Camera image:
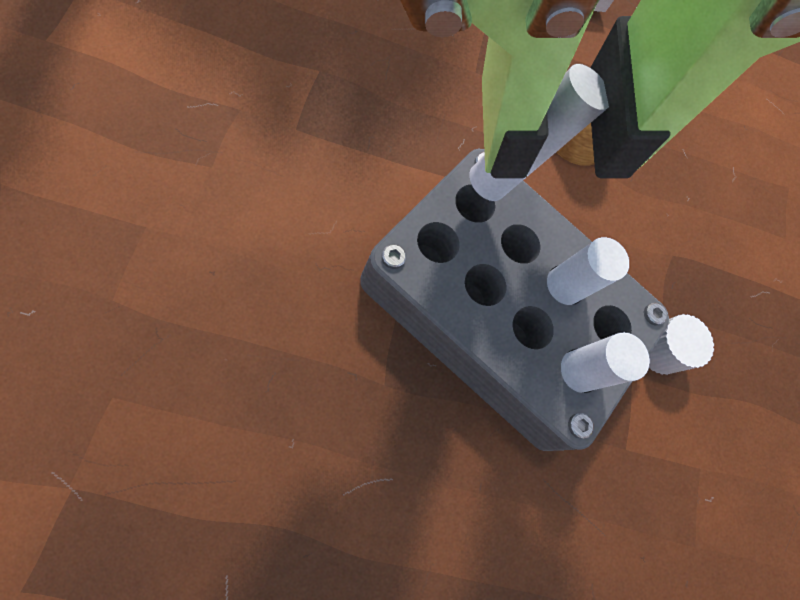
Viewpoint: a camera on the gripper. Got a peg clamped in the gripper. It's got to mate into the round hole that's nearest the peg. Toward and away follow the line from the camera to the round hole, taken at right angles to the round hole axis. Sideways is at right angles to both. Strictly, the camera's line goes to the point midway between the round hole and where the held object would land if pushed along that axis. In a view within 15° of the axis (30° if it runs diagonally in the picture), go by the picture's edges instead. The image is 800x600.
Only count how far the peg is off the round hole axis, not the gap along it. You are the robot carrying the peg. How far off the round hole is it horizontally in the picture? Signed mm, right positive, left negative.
-0.8 mm
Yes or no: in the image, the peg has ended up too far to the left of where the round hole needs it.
Yes
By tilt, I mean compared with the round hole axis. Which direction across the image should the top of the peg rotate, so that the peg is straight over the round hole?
Left
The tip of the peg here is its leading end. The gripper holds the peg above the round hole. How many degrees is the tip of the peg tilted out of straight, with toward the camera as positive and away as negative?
+13°
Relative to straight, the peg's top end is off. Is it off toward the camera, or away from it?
away
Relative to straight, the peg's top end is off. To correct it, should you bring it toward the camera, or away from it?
toward
